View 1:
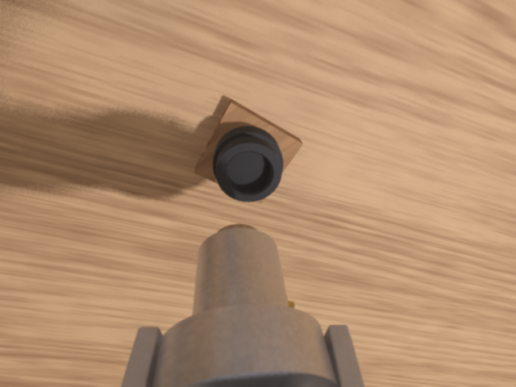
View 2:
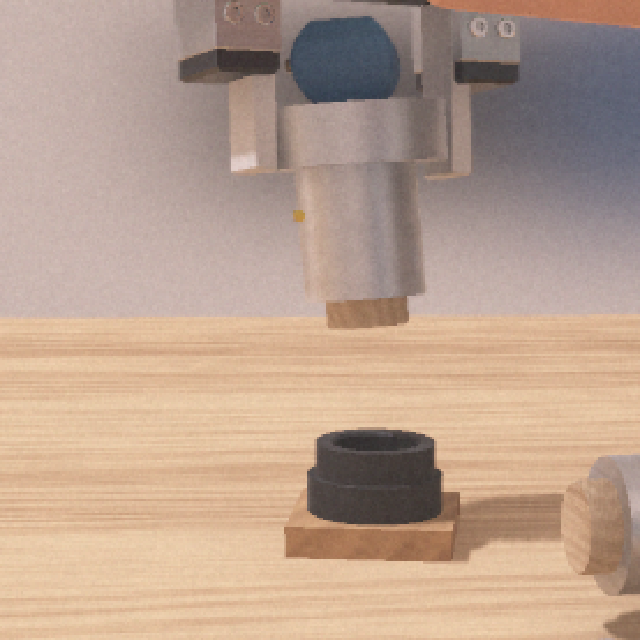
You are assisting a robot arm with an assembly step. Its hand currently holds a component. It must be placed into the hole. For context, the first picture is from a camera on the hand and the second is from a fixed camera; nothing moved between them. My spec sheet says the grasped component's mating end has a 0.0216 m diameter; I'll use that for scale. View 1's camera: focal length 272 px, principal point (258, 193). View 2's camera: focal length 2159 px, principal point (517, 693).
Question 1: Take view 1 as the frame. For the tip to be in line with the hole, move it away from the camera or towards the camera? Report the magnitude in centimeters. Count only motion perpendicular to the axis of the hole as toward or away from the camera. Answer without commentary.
1.7 cm towards
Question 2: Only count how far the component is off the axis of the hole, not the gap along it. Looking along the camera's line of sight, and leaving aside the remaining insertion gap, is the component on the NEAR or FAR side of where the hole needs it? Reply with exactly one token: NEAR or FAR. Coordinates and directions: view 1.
FAR
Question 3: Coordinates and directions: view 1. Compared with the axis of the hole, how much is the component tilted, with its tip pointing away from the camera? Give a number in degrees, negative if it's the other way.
-8
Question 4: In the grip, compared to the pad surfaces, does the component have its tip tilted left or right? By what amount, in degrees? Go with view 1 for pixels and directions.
4 degrees left
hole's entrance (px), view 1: (249, 174)
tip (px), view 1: (237, 240)
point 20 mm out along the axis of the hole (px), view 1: (251, 196)
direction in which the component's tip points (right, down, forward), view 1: [-0.10, -0.64, 0.77]
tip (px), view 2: (368, 326)
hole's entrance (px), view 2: (375, 441)
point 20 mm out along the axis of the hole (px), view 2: (375, 364)
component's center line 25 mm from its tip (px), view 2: (360, 229)
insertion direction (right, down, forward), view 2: [-0.03, 0.95, 0.32]
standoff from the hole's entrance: 2.7 cm
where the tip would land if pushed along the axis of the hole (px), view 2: (368, 426)
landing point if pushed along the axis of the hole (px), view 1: (237, 205)
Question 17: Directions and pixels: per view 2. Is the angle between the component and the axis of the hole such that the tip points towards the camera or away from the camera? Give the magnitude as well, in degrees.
7 degrees towards
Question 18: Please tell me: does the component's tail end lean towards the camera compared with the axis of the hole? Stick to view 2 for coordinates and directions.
no
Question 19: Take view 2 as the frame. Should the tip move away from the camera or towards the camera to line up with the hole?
towards
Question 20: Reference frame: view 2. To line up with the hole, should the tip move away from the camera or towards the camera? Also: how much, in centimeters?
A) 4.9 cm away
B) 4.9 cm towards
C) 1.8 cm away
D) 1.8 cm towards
D
